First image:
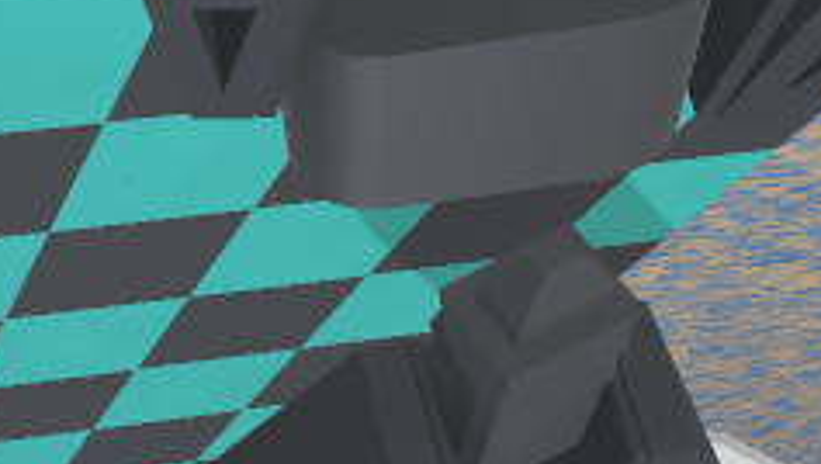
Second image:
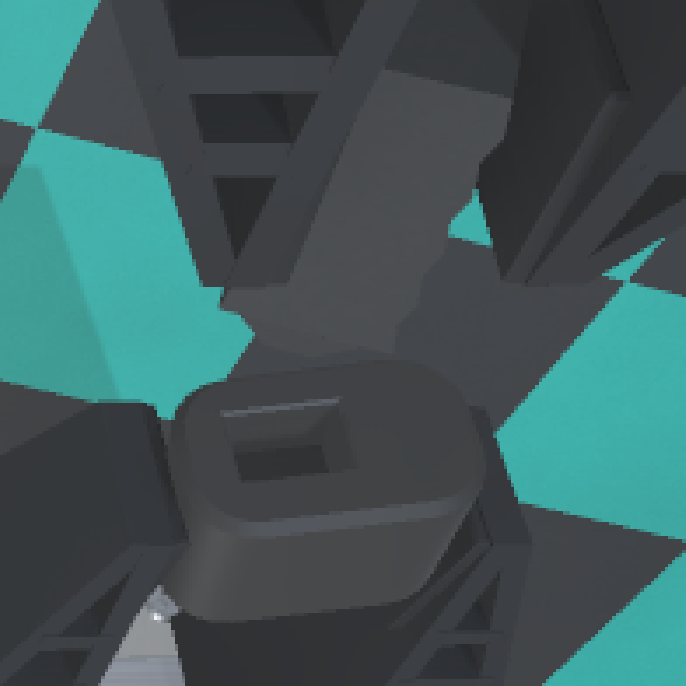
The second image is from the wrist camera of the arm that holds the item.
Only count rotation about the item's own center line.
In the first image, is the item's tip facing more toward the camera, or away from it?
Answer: toward
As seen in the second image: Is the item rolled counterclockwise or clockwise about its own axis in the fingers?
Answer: clockwise
